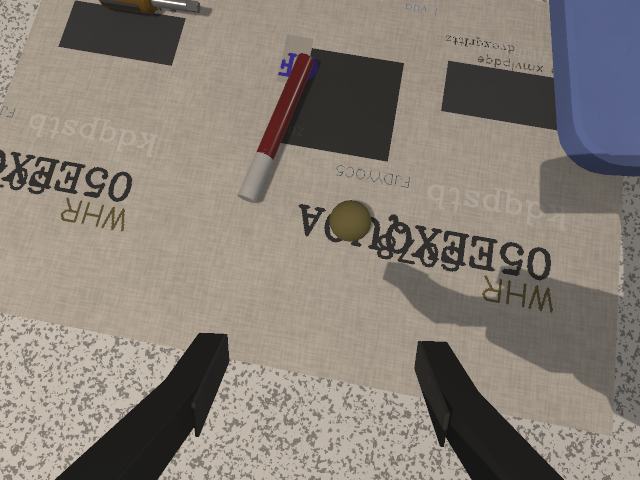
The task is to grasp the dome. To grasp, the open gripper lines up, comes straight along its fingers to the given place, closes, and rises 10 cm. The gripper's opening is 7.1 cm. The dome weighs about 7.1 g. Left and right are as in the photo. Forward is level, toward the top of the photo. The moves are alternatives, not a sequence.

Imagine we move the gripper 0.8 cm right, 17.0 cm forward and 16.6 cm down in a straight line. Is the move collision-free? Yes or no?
No

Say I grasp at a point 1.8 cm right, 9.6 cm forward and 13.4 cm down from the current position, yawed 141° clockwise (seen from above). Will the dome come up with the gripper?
No
